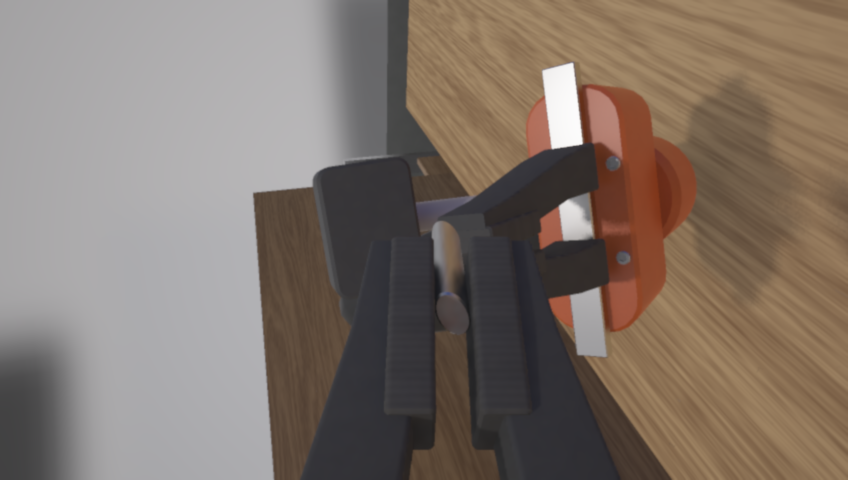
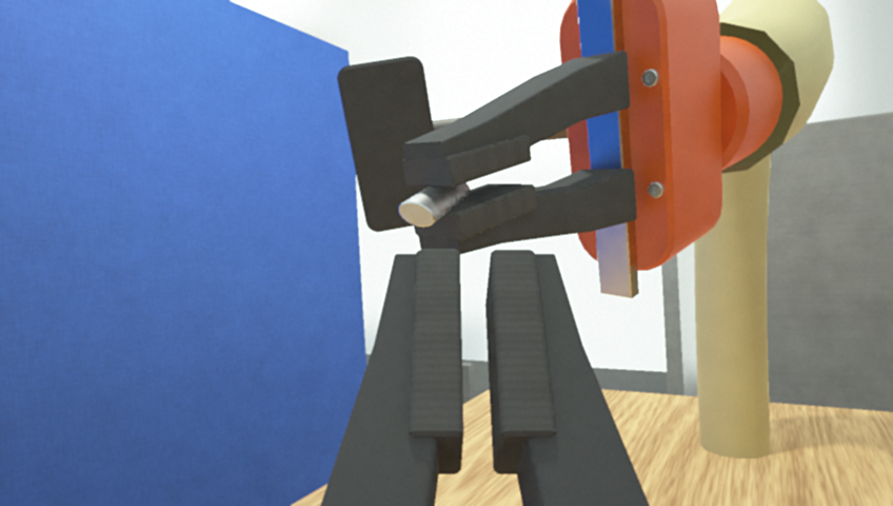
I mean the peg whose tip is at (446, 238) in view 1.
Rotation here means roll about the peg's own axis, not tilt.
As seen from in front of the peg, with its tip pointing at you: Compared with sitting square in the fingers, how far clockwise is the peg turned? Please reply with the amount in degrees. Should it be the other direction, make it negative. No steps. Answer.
+24
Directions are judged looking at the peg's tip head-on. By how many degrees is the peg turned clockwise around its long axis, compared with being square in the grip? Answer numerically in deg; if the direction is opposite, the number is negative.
+24
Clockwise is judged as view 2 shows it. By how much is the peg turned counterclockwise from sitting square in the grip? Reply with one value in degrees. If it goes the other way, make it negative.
-24
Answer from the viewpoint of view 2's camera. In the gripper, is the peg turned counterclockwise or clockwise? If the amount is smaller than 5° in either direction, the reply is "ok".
Clockwise
